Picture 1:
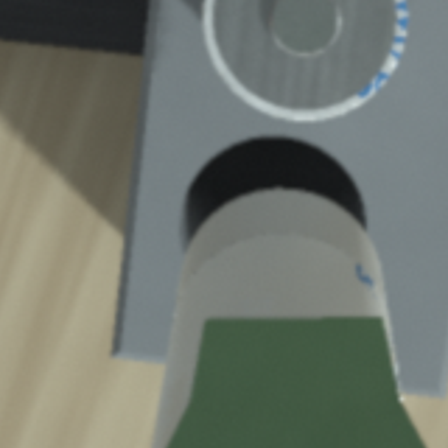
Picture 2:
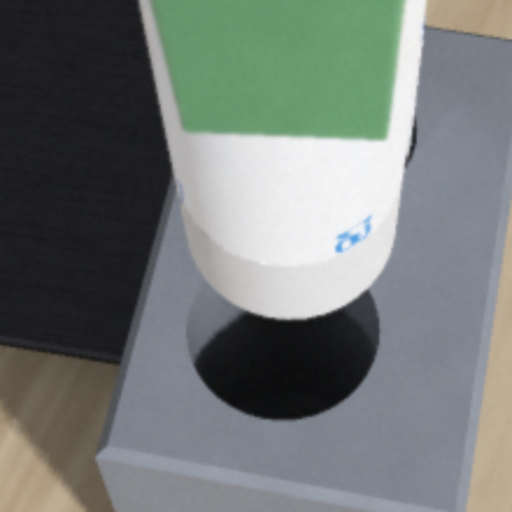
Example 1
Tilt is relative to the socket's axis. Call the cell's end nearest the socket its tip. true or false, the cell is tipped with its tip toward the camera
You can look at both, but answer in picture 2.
false

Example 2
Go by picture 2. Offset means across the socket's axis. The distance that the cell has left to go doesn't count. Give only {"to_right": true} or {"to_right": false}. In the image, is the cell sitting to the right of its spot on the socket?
{"to_right": true}
